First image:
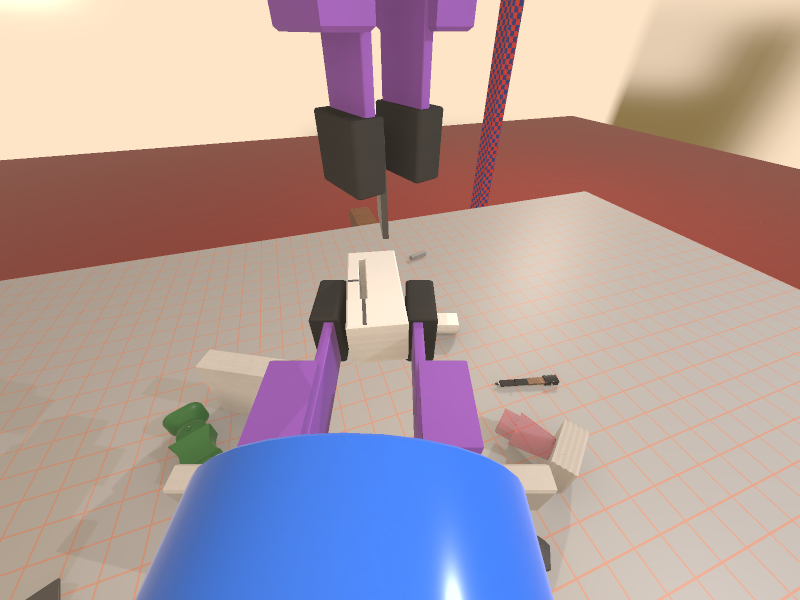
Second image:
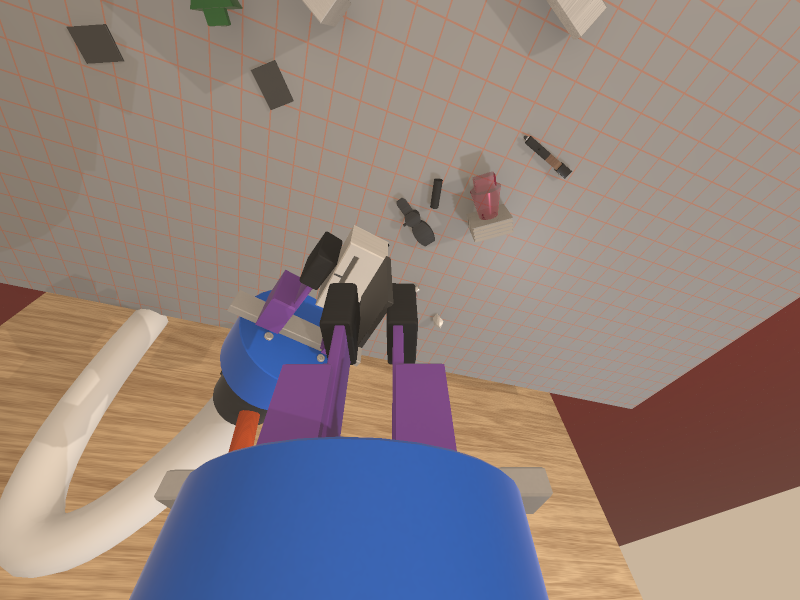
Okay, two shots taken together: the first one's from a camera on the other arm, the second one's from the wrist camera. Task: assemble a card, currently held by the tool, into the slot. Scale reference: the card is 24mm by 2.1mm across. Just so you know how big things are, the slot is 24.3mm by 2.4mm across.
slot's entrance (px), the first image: [362, 277]
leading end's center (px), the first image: [383, 225]
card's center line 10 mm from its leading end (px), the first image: [381, 199]
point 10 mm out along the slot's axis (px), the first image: [359, 253]
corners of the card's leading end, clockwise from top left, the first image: [378, 214], [383, 214], [388, 239], [382, 239]
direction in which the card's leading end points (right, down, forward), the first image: [0.02, 0.81, 0.59]
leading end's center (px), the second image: [375, 277]
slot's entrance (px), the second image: [345, 275]
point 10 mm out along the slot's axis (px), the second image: [343, 288]
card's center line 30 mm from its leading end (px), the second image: [374, 322]
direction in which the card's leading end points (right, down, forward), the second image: [-0.05, -0.59, 0.80]
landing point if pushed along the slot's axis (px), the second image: [376, 262]
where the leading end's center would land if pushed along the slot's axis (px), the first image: [384, 254]
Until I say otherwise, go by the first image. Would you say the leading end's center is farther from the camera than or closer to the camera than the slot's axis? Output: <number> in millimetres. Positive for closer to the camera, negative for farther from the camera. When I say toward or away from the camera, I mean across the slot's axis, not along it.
-14.6
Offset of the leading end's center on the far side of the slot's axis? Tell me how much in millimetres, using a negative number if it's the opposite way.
14.6
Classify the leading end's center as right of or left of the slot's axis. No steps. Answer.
right
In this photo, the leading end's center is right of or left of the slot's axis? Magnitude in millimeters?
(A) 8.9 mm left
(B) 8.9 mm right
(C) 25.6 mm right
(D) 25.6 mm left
B
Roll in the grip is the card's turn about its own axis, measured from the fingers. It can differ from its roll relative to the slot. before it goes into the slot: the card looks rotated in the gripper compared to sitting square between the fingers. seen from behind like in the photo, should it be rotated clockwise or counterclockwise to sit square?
counterclockwise
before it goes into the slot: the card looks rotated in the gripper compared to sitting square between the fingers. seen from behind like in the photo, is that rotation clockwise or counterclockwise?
clockwise
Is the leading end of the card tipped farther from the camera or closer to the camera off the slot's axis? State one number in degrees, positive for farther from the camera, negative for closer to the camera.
-4
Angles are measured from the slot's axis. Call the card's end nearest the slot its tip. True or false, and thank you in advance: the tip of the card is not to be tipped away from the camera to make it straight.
False
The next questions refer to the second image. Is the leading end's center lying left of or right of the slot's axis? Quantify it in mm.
right, 13.6 mm
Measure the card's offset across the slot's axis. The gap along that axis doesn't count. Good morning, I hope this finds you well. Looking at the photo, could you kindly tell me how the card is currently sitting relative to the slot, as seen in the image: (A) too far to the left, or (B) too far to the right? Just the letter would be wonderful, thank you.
B
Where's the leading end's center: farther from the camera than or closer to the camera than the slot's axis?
closer
